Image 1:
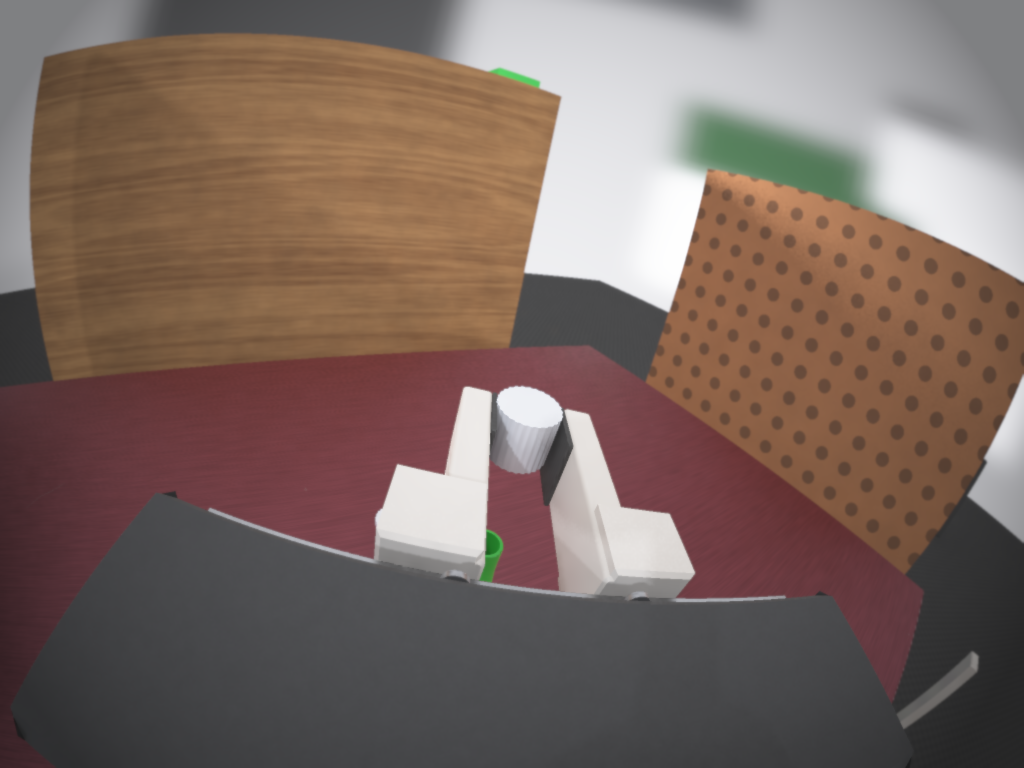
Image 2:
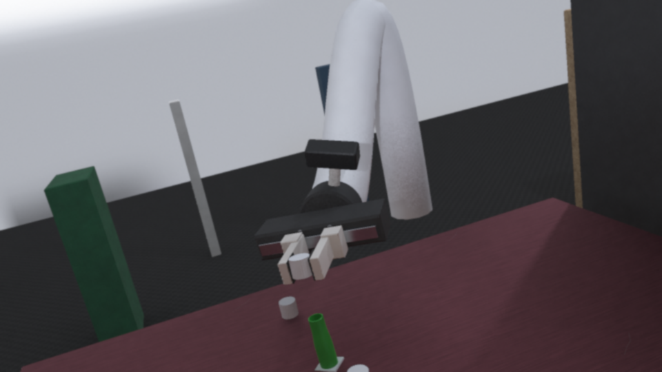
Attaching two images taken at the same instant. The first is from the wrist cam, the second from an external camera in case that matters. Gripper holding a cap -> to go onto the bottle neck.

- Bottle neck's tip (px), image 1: (484, 542)
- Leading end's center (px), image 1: (515, 451)
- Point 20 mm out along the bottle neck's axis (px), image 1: (496, 508)
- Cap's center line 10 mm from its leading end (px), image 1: (523, 428)
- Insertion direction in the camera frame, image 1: [-0.26, 0.86, 0.44]
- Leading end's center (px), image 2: (303, 275)
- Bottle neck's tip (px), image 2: (315, 317)
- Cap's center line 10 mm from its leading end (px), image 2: (300, 265)
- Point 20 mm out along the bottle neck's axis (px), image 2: (310, 299)
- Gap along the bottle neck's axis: 47 mm
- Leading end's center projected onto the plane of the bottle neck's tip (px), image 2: (315, 317)
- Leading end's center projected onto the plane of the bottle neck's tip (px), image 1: (484, 542)
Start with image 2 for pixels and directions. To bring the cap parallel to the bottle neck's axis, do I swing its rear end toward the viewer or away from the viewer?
Toward
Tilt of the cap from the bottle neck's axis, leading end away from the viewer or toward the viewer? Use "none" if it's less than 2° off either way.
Toward
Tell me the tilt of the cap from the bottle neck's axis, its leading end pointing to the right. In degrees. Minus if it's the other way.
-3
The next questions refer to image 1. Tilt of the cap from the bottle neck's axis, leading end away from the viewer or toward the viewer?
Away
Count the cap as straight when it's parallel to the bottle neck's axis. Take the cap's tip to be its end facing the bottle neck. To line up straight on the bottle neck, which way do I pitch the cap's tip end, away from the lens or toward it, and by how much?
Toward the lens, 6°
